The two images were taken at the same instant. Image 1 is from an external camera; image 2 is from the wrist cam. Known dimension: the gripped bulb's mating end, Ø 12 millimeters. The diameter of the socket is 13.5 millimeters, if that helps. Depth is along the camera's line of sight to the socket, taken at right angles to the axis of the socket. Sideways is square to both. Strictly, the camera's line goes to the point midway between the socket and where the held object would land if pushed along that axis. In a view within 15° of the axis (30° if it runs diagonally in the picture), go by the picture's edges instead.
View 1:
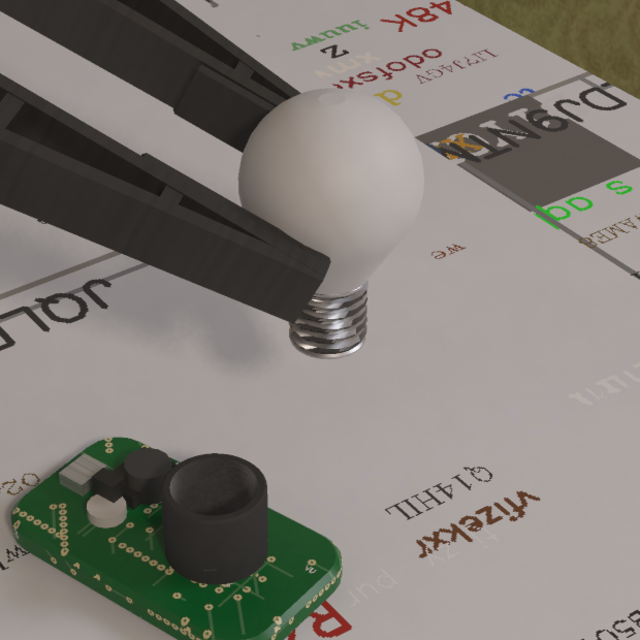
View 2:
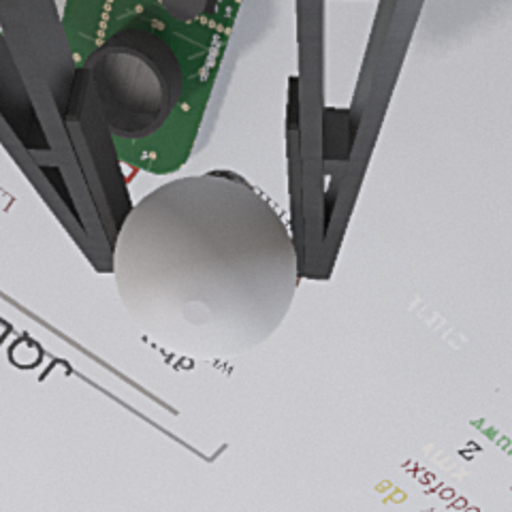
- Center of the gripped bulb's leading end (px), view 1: (327, 339)
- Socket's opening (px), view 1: (213, 486)
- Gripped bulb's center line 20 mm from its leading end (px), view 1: (329, 226)
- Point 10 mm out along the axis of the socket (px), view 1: (211, 435)
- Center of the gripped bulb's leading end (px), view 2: (224, 201)
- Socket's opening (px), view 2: (124, 93)
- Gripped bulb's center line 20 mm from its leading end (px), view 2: (212, 249)
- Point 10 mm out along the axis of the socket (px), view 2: (111, 108)
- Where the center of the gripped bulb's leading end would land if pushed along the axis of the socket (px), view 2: (235, 169)
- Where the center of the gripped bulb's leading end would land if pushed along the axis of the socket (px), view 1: (326, 422)
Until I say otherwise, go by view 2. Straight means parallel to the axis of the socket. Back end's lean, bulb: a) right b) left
a
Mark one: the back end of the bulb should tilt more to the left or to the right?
left
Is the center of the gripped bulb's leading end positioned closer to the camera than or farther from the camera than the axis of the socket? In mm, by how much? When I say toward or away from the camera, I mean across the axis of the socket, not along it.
0.3 mm farther
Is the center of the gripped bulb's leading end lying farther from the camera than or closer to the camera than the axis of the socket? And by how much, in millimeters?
0.3 mm farther
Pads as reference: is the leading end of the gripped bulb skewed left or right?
Left
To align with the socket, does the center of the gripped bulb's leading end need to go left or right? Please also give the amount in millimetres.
23.2 mm left
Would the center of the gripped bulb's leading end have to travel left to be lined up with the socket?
Yes
